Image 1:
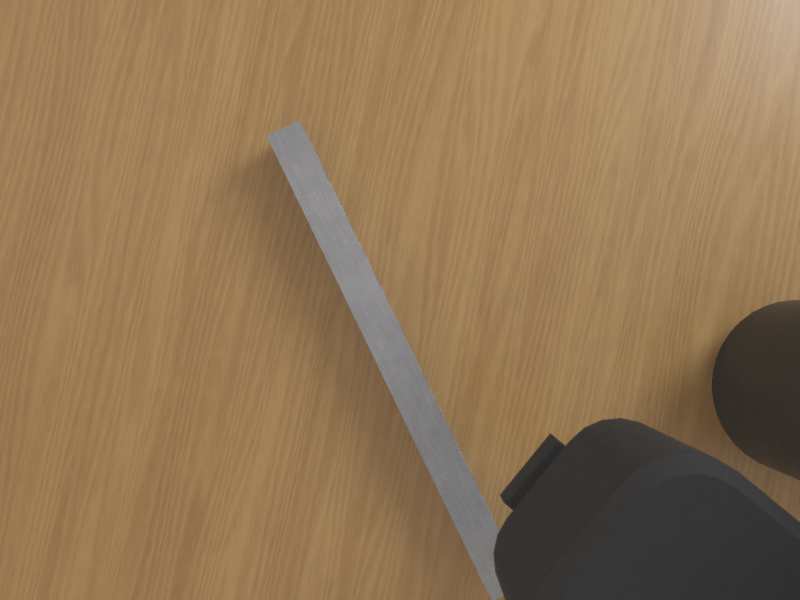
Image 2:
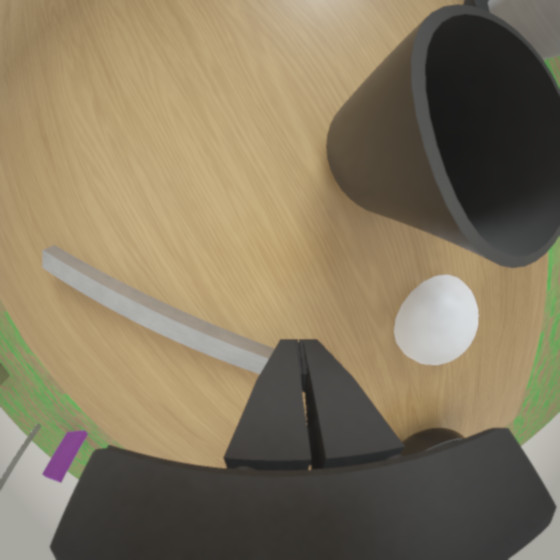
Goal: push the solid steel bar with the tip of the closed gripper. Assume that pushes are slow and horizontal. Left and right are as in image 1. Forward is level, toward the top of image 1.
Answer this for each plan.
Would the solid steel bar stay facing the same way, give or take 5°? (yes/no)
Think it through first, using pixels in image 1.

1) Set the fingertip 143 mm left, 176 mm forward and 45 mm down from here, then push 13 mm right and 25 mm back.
Center of mass: [395, 357]
Path: [255, 88] to [283, 143]
The line of the push goes through the center of mass.
That leaves almost no lever to turn it.
Answer: yes
